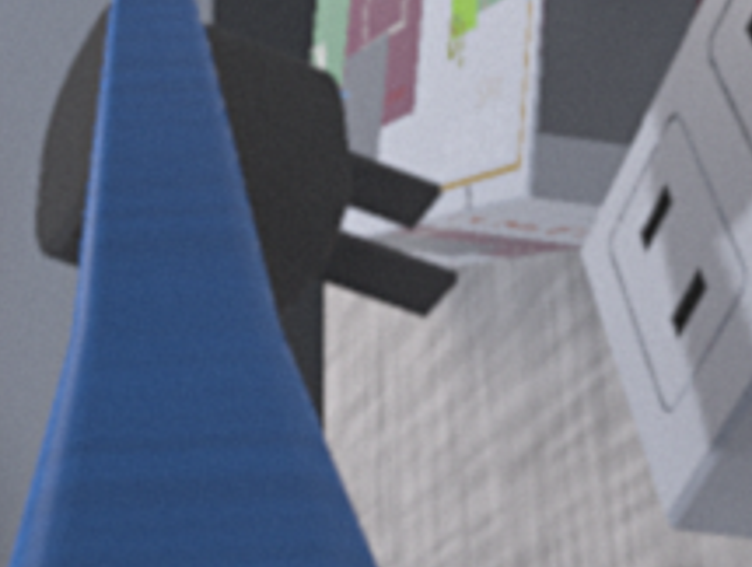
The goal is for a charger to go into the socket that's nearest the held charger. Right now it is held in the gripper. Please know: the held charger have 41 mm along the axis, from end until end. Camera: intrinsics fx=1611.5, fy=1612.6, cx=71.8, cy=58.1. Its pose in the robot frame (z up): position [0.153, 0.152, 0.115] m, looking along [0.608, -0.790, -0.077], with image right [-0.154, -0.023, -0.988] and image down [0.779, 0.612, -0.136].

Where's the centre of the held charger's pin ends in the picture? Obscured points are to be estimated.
(436, 251)

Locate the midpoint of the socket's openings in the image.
(671, 259)

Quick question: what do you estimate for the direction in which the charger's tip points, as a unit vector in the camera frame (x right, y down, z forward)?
[0.92, 0.34, 0.21]

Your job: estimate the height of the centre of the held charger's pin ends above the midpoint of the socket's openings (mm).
25.2

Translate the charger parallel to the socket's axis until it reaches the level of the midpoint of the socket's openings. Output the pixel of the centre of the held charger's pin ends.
(666, 281)

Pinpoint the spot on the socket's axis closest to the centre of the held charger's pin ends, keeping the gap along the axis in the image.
(440, 229)

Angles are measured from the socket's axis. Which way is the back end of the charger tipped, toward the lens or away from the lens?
Toward the lens

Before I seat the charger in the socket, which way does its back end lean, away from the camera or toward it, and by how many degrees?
Toward the camera, by 9 degrees.

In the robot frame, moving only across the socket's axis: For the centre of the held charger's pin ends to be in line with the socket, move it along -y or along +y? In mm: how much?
1.1 mm -y

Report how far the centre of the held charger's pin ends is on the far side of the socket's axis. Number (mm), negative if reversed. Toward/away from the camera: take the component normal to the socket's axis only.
0.7

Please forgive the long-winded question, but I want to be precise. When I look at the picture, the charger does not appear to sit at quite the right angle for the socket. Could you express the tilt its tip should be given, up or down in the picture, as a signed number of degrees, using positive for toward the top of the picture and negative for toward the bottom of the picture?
+12°

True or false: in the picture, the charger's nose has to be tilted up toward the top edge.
True

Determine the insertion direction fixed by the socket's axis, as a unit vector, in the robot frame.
[0.00, 0.00, -1.00]

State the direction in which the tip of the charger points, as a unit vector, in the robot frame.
[0.25, 0.02, -0.97]
